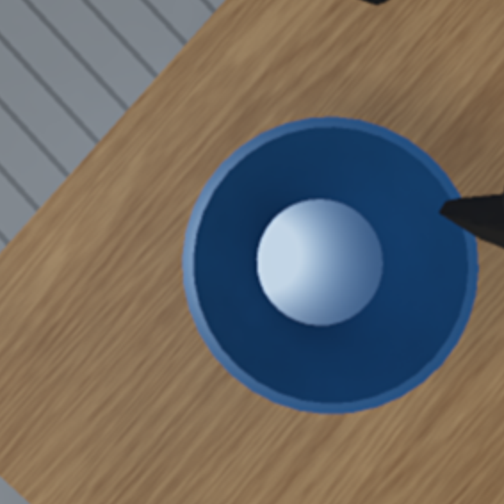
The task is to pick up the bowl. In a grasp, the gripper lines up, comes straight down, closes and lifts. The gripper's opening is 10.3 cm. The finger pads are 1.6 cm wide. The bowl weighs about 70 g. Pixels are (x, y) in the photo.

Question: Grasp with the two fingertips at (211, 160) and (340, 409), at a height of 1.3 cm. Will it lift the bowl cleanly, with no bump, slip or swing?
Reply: Yes
